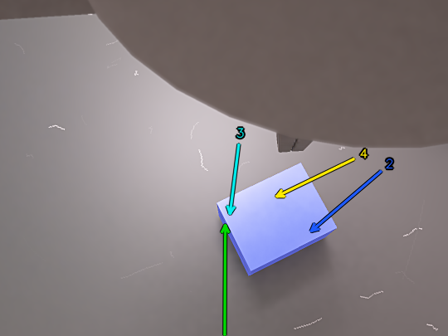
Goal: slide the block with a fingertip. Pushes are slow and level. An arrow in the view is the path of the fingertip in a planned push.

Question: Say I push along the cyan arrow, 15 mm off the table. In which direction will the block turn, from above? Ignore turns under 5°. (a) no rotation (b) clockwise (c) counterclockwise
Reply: c
